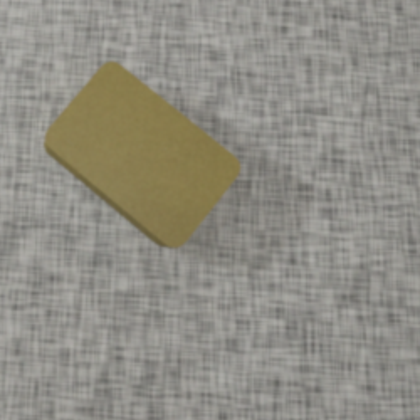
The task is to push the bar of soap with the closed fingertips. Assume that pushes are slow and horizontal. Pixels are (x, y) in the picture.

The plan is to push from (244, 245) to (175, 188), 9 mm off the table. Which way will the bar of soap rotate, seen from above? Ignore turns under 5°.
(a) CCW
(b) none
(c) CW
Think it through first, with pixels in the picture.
In the picture, it goes mostly left.
The center of mass is at (138, 155).
The push's line passes through the center of mass.
Pushing left, through the center of mass, slides it with almost no turn.
Answer: b
